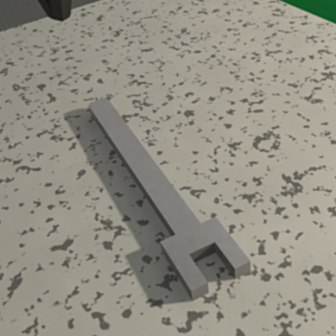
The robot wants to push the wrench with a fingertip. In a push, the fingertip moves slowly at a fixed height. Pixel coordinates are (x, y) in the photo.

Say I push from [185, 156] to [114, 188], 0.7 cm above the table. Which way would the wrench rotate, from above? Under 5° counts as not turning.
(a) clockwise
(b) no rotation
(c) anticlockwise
c
